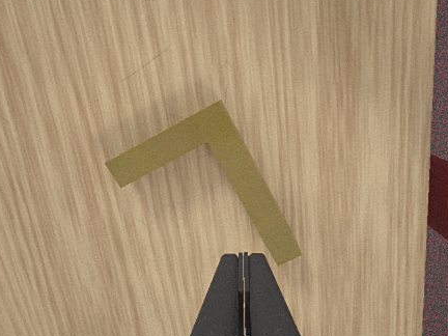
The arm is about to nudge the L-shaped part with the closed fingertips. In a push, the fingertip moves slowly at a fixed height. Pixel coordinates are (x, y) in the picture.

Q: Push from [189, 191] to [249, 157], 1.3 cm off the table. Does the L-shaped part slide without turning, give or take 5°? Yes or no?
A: Yes
